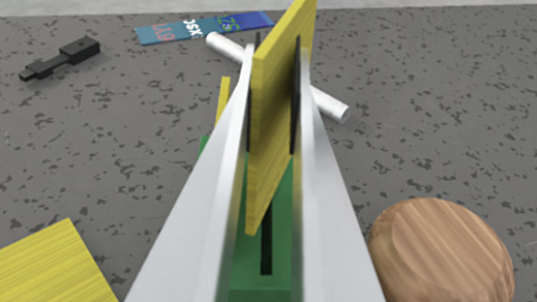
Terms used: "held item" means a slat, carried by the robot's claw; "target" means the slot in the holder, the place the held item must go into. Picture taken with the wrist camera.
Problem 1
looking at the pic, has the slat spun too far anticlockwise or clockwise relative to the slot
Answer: clockwise

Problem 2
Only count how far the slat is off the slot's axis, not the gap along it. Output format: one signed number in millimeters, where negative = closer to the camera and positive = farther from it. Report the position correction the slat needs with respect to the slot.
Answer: -5.7

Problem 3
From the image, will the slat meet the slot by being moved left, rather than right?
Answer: Yes

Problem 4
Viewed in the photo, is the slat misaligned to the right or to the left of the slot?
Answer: Right

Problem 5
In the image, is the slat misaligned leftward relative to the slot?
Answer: No

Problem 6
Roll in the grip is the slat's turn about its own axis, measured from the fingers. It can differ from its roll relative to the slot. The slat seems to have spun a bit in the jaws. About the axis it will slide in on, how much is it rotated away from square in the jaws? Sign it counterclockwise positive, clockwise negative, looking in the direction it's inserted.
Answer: -17°

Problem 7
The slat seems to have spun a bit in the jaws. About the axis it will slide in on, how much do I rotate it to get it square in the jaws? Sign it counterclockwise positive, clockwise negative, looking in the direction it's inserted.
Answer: 17°

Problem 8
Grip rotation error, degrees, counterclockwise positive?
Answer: -17°
